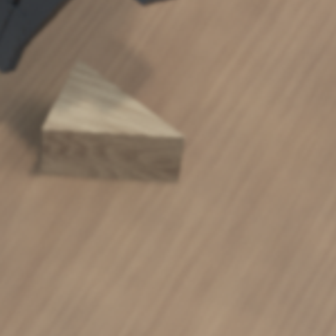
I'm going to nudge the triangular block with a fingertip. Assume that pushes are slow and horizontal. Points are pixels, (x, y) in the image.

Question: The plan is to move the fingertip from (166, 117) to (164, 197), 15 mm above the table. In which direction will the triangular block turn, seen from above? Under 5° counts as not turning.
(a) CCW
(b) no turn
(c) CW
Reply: c
